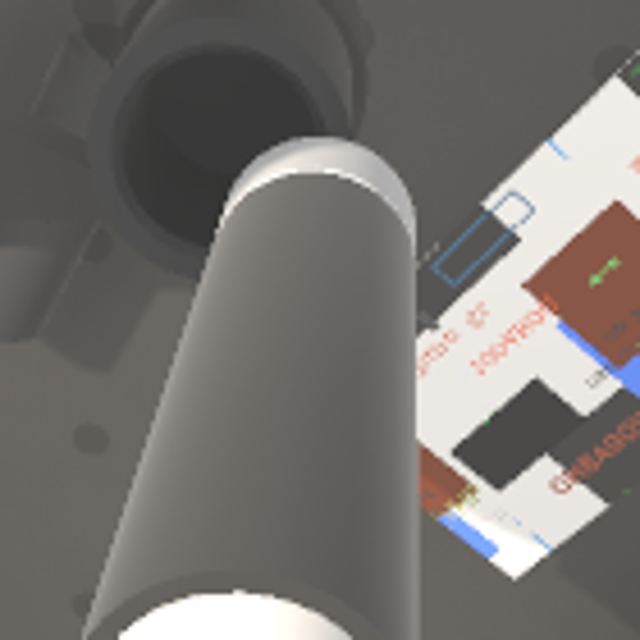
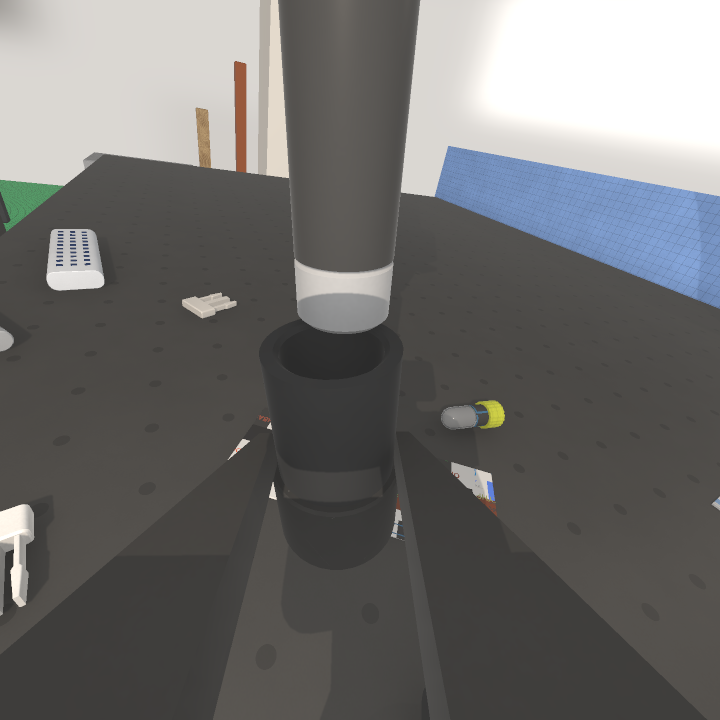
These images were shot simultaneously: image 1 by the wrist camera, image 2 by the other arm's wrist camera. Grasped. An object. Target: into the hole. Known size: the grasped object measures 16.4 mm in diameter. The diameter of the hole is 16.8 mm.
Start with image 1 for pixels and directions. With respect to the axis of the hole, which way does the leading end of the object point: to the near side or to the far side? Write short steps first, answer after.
Leading end at (319, 228)
50 mm back along its center line: (275, 505)
If it were straight, that would be at (307, 490)
The difference has a component of 20.5 px to the far side
At about 15.44 px/mm, that's 20.5 / 15.44 = 1.3 mm
Its tail end leans asin(1.3 / 50) = 1° that way, so its leading end points to the near side
=> near side

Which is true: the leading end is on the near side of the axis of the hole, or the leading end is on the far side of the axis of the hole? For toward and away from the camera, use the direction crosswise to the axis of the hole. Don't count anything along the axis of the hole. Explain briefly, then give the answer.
Image 1: leading end at (319, 228), hole at (219, 155)
Image 2: leading end at (343, 314), hole at (331, 345)
Let g be the gap along the axis, d the offset away from image 1's camera, and s the offset to the right in image 1
s ≈ 9.3 mm
In image 1 it looks 3.6 mm out along the axis: 0.26 g + 0.96 d - 0.12 s = 3.6
In image 2 it looks 5.6 mm out along the axis: 0.86 g + 0.13 d + 0.49 s = 5.6
Solving: g = 0.5 mm, d = 4.8 mm
=> far side

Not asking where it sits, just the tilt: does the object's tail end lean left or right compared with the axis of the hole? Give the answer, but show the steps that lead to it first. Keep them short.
Leading end at (319, 228)
50 mm back along its center line: (275, 505)
If it were straight, that would be at (307, 490)
The difference has a component of 28.4 px left
At about 17.3 px/mm, that's 28.4 / 17.3 = 1.6 mm
Its tail end leans asin(1.6 / 50) = 2° that way, so its leading end points right
=> left

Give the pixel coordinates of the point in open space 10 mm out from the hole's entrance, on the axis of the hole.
(210, 188)

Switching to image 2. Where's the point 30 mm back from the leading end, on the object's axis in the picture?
(347, 112)

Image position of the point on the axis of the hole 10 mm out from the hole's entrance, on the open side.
(329, 284)

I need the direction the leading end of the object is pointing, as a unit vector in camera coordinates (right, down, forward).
[-0.03, 0.82, 0.57]

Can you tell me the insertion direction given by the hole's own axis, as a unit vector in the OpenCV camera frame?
[0.00, 0.84, 0.55]

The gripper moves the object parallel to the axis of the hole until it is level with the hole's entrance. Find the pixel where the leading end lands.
(343, 316)

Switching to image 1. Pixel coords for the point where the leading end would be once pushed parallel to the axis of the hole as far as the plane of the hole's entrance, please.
(319, 226)

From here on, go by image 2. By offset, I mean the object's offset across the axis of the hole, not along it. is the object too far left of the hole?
no

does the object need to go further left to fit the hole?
yes
